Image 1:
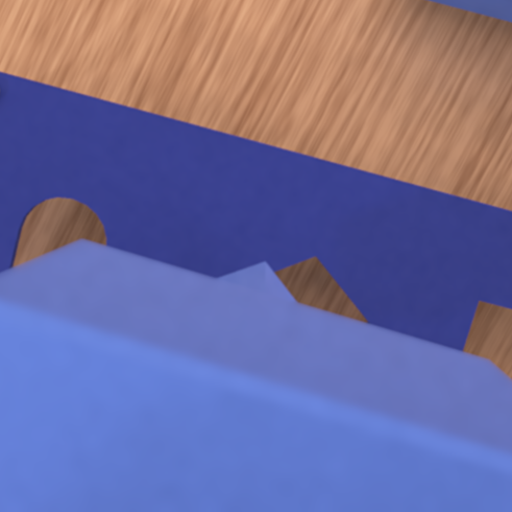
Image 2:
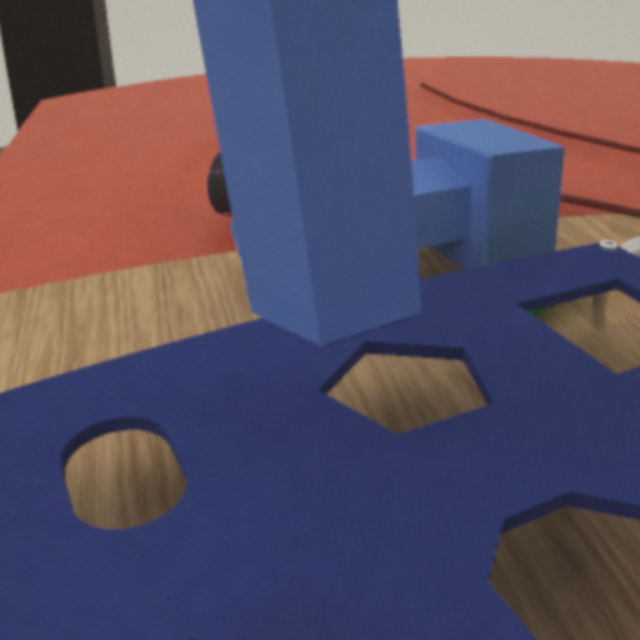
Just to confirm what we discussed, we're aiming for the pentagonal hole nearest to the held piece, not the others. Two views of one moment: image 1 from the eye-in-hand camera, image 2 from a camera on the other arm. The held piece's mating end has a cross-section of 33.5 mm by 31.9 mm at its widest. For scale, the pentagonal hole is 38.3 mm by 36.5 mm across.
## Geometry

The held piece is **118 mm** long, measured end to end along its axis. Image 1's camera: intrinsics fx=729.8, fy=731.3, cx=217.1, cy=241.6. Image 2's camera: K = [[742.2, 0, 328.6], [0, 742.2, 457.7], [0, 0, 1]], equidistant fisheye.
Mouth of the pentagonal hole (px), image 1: (295, 328)
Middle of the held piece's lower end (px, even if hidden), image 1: (243, 332)
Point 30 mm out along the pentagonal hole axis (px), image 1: (311, 362)
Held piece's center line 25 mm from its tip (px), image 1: (240, 361)
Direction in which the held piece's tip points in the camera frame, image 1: [0.06, -0.11, 0.99]
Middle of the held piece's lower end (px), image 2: (340, 303)
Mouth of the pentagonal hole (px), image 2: (408, 380)
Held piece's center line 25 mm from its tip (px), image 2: (325, 185)
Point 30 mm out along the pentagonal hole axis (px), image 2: (410, 255)
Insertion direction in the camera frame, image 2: [0.04, 0.78, 0.62]
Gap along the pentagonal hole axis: 22.3 mm
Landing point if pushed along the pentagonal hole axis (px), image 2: (343, 396)
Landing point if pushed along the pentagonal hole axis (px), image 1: (239, 310)

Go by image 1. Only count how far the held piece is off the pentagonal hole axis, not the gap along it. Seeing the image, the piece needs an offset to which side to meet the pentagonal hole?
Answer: The right

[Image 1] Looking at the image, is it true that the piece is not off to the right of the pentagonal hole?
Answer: Yes

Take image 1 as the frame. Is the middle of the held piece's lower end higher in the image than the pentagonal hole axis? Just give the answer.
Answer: Yes

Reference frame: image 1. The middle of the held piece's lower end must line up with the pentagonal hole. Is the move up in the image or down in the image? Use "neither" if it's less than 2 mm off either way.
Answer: Down

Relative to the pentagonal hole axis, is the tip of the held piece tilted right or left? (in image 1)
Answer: Right

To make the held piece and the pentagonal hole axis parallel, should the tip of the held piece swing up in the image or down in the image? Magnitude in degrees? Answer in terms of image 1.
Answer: 1.3 degrees up

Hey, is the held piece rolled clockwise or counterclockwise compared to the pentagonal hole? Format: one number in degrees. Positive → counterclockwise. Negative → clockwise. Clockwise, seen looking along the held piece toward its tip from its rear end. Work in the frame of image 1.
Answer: -1.1

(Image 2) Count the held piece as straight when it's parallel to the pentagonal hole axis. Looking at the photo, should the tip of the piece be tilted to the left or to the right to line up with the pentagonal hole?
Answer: To the left.
